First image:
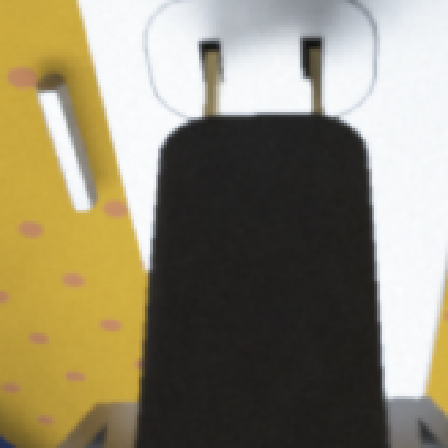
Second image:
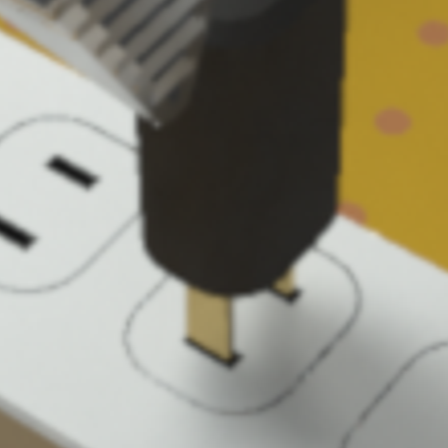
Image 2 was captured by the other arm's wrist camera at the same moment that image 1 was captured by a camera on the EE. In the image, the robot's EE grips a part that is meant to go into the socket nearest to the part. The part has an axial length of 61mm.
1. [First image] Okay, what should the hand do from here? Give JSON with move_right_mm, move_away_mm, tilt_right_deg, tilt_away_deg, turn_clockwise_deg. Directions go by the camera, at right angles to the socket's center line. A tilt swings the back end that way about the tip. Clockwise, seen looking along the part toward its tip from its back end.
{"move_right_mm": -0.4, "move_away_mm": 0.0, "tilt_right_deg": 0, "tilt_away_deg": 0, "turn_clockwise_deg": 0}

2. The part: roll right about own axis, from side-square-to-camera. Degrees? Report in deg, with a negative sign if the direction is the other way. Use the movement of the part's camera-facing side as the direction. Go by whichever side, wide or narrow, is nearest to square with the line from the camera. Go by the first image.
-3.1
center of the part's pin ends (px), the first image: (264, 66)
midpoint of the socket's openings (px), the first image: (261, 60)
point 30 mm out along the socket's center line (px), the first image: (259, 246)
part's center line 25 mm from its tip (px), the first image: (264, 218)
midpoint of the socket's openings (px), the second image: (243, 316)
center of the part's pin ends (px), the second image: (241, 312)
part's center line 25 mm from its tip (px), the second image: (240, 177)
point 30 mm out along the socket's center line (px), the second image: (242, 152)
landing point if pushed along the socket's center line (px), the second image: (241, 318)
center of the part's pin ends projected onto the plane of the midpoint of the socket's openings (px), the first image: (264, 60)
